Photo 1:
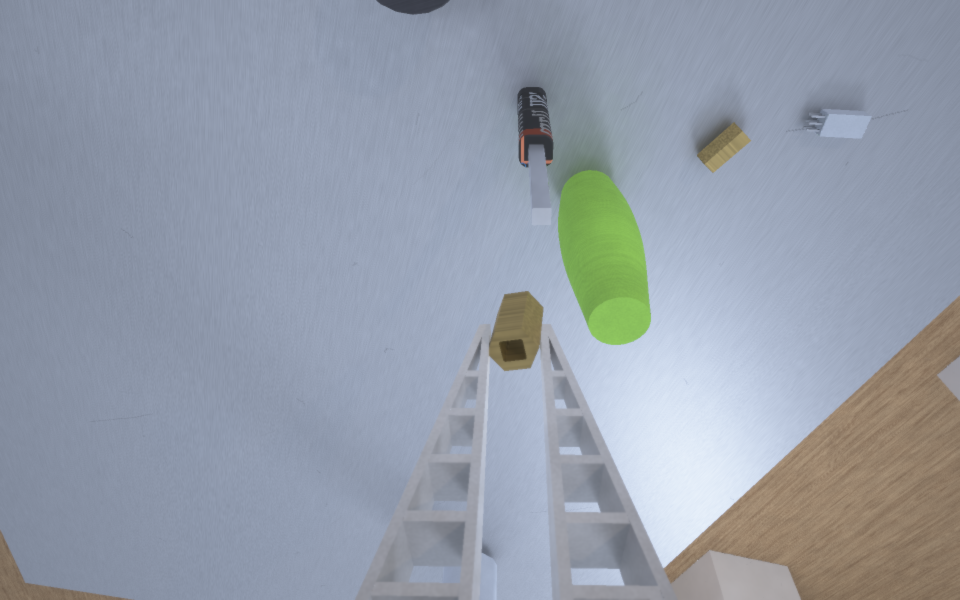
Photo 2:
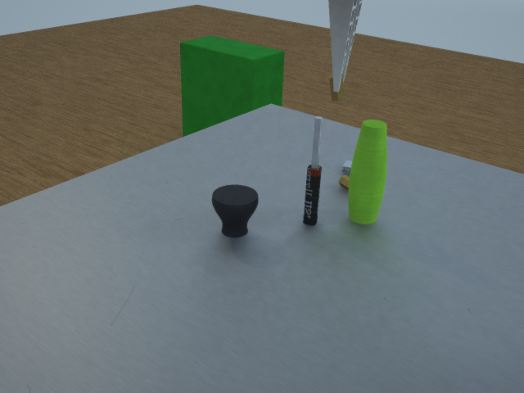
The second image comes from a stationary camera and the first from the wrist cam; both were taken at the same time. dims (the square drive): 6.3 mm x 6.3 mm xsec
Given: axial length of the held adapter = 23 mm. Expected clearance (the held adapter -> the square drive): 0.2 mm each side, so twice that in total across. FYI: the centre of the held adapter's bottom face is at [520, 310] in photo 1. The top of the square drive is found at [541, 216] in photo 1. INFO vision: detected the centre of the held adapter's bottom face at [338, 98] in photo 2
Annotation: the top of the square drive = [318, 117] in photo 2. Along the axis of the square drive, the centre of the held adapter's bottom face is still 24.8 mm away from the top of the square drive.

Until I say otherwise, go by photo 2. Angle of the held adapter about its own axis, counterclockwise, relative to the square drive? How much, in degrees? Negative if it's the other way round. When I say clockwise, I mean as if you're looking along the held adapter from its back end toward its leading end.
12
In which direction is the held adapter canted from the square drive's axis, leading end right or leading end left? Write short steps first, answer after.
Leading end at [338, 98]
10 mm back along its center line: [337, 88]
If it were straight, that would be at [339, 88]
The difference has a component of 1.9 px left
At about 1.03 px/mm, that's 1.9 / 1.03 = 1.8 mm
Its back end leans asin(1.8 / 10) = 10° that way, so its leading end points right
Answer: Right
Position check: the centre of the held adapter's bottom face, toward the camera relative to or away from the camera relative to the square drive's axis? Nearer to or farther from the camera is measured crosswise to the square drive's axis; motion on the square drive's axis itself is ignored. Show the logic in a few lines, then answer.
Photo 2: leading end at [338, 98], square drive at [318, 117]
Photo 1: leading end at [520, 310], square drive at [541, 216]
Let g be the gap along the axis, d the offset away from photo 2's camera, and s the offset to the right in photo 2
s ≈ 17.9 mm
In photo 2 it looks 19.7 mm out along the axis: 0.94 g + 0.33 d - 0.01 s = 19.7
In photo 1 it looks -9.1 mm across the axis (right is positive): 1.0 d + 0.09 s = -9.1
Solving: g = 24.9 mm, d = -10.7 mm
Answer: Toward
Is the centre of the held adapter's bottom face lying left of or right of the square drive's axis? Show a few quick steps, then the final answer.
Leading end at [338, 98], square drive at [318, 117]
Gap along the axis ≈ 24.8 mm
Pushed straight on, it lands at [336, 122]
Its miss has a component of 17.7 px right
Scale that way ≈ 0.99 px/mm
Offset = 17.7 / 0.99 = 17.9 mm
Answer: Right
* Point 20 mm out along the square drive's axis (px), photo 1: [544, 248]
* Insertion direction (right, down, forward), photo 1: [0.02, -0.61, 0.80]
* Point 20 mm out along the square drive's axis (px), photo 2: [320, 98]
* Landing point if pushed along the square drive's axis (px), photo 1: [519, 266]
